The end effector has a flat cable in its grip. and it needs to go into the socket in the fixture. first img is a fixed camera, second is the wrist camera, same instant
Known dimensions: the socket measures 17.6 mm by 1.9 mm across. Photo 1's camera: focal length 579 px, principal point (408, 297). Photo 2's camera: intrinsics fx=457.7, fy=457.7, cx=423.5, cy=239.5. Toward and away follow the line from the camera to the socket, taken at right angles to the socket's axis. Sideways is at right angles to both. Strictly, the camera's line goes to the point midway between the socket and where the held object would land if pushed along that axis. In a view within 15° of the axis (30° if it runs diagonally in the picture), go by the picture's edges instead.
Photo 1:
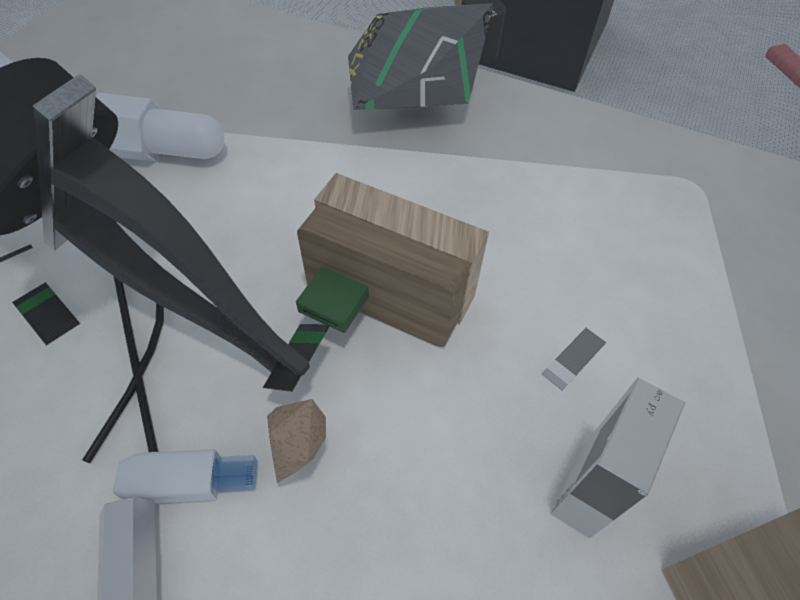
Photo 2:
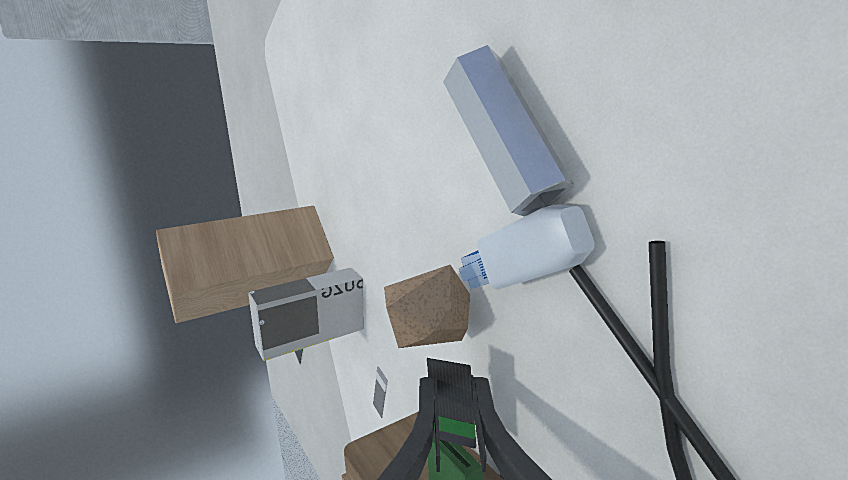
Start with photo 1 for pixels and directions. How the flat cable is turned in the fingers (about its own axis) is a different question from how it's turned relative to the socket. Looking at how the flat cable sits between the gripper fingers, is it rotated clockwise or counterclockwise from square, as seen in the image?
Clockwise

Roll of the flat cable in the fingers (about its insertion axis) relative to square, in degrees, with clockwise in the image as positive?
27°

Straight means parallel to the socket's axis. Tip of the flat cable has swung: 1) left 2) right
1

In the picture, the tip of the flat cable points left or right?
left

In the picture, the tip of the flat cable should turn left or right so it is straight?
right

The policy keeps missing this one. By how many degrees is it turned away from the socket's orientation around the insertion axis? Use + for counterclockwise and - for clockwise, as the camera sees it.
30°

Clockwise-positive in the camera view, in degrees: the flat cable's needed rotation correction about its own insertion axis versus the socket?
30°

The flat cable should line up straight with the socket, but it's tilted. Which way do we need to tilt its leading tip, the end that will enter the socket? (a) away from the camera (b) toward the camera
b
